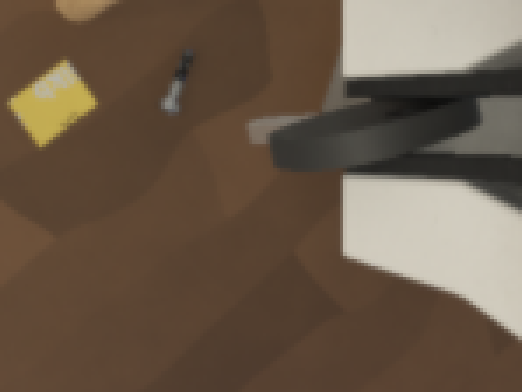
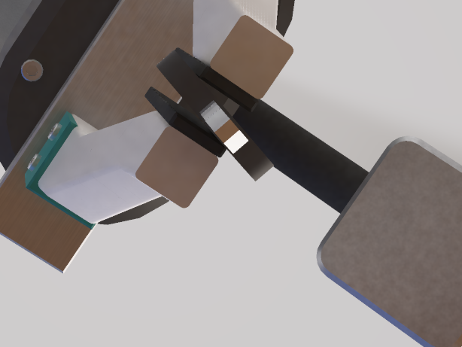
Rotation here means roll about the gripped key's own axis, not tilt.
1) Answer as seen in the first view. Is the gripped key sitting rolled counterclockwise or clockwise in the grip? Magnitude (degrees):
15° counterclockwise

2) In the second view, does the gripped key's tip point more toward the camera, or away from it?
toward

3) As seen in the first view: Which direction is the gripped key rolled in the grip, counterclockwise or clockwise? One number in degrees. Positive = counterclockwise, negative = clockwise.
+15

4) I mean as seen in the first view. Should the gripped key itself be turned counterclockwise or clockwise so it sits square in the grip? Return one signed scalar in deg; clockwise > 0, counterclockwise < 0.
+15
